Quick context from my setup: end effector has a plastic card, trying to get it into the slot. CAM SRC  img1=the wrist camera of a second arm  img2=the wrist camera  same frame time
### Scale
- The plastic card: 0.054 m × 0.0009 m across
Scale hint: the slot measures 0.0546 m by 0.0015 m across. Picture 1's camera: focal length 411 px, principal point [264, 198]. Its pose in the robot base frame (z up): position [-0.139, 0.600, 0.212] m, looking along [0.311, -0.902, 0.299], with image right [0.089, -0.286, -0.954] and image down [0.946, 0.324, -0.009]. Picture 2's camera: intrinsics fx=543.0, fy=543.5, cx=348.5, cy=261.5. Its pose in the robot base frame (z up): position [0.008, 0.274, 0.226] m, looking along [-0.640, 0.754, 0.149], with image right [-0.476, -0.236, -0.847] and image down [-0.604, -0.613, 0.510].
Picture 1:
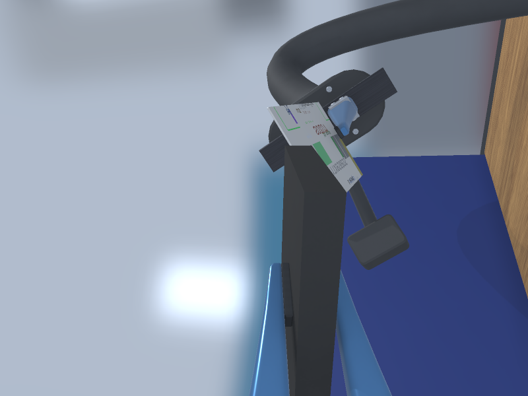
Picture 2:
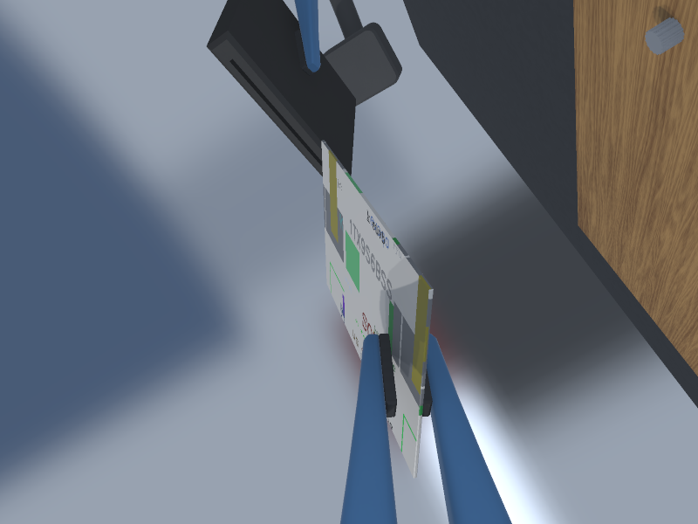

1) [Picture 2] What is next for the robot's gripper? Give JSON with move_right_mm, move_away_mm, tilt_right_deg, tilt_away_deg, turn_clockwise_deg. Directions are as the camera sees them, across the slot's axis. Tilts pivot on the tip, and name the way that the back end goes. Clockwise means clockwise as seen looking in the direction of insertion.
{"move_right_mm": -19.6, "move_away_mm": -12.6, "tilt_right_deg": -15, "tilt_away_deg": 20, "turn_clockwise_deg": -36}

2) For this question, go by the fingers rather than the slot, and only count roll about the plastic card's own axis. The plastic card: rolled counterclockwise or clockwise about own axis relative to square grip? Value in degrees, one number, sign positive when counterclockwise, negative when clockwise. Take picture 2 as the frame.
1

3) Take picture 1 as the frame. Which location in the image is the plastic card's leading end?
[298, 158]

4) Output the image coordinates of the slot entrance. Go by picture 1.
[293, 234]

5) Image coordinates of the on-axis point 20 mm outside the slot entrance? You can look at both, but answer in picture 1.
[288, 216]

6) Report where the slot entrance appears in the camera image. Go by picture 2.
[283, 120]

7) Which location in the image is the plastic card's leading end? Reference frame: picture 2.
[325, 217]

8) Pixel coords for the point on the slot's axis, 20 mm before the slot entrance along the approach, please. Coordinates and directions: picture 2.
[276, 154]

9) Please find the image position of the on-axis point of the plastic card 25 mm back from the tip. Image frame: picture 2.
[345, 253]

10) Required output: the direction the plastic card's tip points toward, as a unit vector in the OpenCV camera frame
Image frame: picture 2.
[-0.27, -0.50, 0.82]

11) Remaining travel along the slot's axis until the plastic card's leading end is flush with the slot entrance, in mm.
32.9 mm

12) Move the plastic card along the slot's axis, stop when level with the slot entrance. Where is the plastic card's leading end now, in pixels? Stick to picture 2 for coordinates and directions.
[331, 157]

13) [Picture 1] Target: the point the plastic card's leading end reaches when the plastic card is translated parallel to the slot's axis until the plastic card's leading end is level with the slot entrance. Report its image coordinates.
[308, 178]

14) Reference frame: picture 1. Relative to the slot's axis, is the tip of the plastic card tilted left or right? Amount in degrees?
left, 22 deg

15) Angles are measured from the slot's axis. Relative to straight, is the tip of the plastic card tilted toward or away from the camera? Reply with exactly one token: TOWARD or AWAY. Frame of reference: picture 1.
TOWARD

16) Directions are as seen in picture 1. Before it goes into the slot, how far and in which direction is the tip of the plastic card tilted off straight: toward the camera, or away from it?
12° toward the camera
